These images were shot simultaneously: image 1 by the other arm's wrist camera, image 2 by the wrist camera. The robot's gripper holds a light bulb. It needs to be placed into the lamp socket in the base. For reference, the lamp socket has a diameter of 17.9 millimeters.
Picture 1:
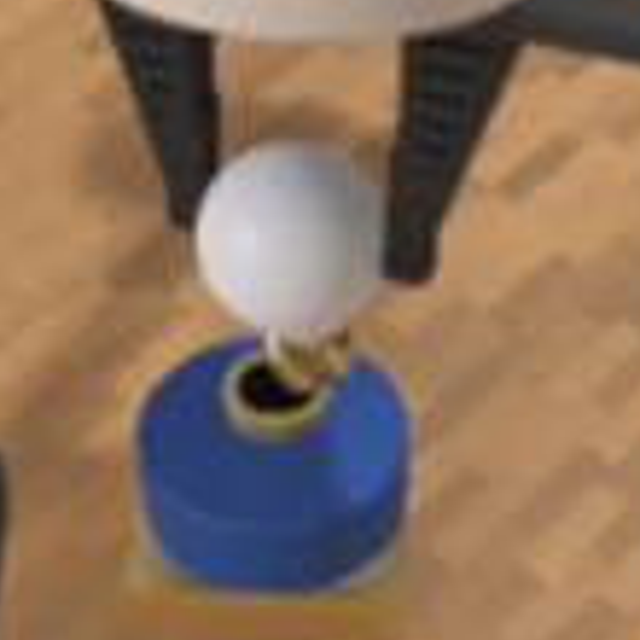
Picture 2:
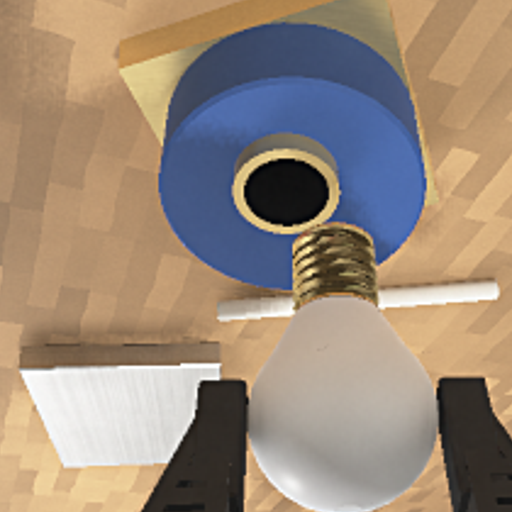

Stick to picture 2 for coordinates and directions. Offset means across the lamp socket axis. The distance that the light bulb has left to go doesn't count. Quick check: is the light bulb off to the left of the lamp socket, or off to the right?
It's off to the right.

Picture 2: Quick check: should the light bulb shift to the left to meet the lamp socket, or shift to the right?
It should shift to the left.

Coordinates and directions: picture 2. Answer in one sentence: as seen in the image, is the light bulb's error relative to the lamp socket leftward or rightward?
Its error is rightward.

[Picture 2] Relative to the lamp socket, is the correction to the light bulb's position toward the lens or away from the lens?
Toward the lens

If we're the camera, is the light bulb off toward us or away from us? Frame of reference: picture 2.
away from us

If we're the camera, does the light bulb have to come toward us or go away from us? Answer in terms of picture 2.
toward us

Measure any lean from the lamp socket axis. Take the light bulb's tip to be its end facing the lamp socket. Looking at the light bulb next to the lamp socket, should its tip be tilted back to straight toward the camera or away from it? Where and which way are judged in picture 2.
Its tip should be tilted back away from the camera.

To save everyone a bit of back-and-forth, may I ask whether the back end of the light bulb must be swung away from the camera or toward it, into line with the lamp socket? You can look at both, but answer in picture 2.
Toward
